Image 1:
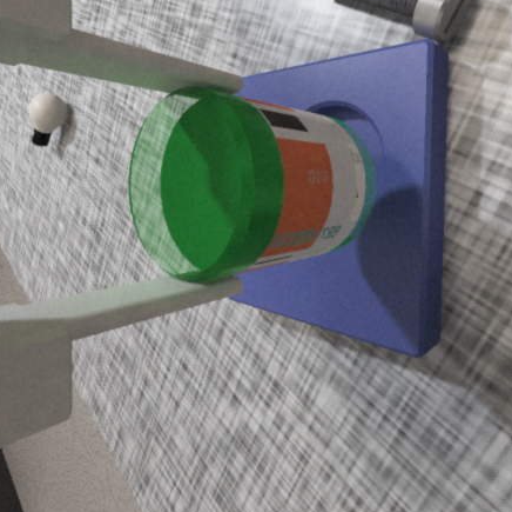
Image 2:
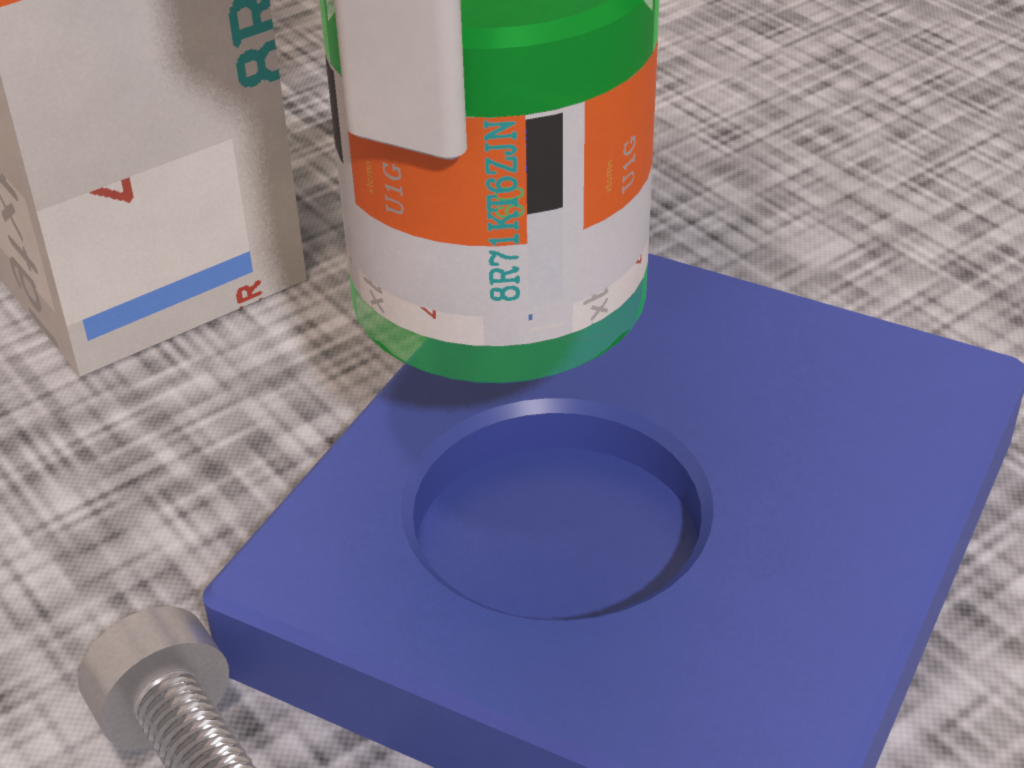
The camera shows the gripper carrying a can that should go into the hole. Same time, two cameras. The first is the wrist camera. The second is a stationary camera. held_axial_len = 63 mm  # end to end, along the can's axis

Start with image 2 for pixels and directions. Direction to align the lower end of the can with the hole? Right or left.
Right

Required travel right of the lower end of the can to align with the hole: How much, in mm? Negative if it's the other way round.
9

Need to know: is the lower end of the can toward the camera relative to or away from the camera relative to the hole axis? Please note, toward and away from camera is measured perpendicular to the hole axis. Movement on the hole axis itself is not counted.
Away

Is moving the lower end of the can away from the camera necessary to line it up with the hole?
No

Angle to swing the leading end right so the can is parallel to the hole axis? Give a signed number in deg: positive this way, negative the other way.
0

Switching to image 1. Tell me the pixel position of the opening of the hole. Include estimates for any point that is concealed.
(326,161)

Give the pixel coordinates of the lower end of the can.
(314,184)

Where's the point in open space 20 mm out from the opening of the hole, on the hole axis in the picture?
(301,159)

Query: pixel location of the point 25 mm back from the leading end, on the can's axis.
(271,184)

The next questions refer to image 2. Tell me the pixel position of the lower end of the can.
(499,295)

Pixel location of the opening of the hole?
(556,501)

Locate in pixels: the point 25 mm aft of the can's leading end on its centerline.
(495,173)

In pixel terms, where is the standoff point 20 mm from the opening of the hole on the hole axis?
(556,418)

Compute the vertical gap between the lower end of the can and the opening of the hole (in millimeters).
34

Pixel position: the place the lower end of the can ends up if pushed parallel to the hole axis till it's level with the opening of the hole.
(503,439)

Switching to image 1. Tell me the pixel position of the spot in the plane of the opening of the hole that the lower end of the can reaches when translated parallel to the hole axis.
(358,184)
